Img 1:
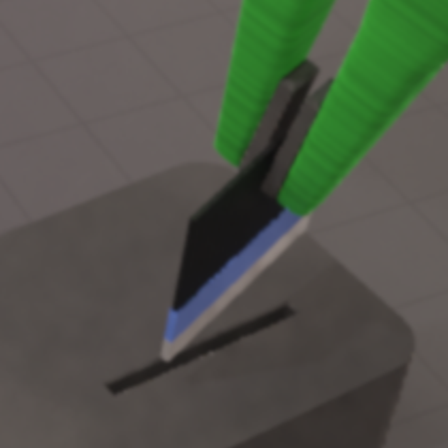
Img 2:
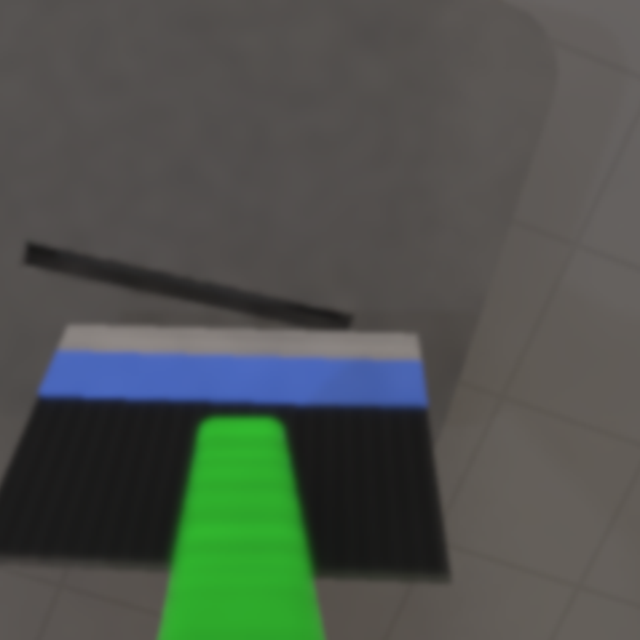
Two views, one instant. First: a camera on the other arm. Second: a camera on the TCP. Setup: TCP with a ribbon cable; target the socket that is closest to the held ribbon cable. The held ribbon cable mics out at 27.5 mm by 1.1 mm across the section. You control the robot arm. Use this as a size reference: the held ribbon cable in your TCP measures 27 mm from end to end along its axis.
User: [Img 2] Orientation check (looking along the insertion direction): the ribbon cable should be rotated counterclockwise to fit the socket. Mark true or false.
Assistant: False

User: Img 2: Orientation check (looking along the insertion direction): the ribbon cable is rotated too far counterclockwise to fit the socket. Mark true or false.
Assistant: True

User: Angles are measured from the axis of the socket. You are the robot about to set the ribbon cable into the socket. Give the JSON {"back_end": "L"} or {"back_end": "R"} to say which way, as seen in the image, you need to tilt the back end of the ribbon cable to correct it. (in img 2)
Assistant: {"back_end": "R"}

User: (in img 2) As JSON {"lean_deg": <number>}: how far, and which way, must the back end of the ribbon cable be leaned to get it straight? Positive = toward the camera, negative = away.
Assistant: {"lean_deg": 5}

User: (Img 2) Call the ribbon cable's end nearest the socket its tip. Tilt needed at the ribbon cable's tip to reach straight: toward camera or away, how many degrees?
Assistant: Away, 5°

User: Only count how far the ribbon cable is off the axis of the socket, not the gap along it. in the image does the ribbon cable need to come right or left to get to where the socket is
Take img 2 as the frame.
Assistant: left

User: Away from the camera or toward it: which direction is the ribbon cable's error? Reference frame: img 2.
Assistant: Away from the camera.
